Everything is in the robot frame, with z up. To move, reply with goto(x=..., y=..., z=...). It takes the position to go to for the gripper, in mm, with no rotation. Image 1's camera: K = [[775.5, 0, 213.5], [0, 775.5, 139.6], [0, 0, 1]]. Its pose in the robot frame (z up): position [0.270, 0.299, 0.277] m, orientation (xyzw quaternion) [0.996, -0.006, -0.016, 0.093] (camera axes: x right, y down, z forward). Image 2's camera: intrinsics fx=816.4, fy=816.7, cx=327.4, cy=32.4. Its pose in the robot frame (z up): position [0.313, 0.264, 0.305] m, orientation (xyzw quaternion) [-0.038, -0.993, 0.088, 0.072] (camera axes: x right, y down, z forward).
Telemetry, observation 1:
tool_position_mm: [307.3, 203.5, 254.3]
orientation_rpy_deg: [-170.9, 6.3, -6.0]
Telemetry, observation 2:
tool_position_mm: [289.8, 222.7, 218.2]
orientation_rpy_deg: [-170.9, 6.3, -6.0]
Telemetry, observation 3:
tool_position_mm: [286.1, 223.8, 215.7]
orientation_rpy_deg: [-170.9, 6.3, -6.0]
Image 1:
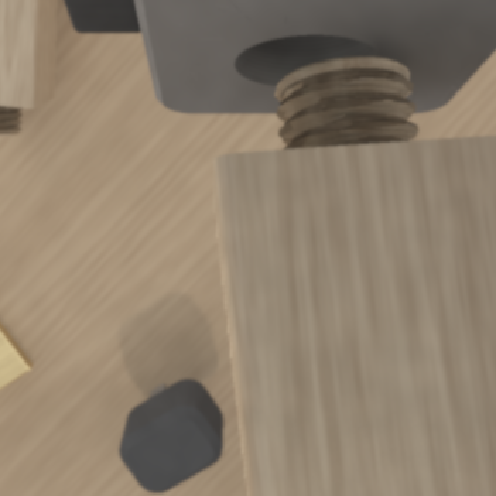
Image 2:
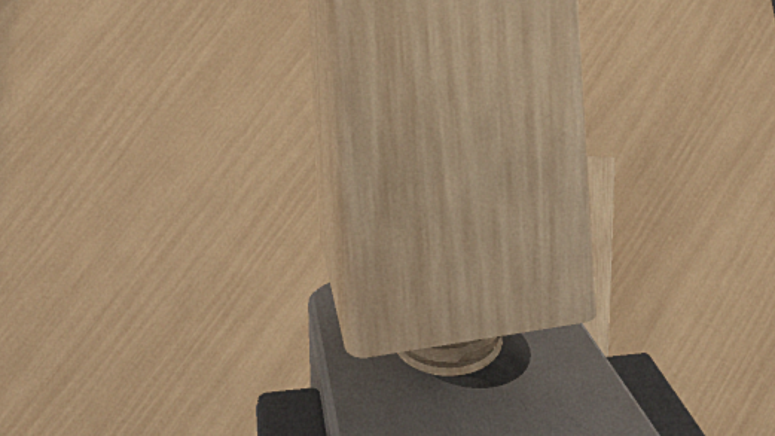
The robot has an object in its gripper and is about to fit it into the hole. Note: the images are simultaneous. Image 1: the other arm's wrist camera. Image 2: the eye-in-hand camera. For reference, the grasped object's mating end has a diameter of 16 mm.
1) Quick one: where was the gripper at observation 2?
[289.8, 222.7, 218.2]
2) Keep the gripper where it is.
goto(x=286.1, y=223.8, z=215.7)
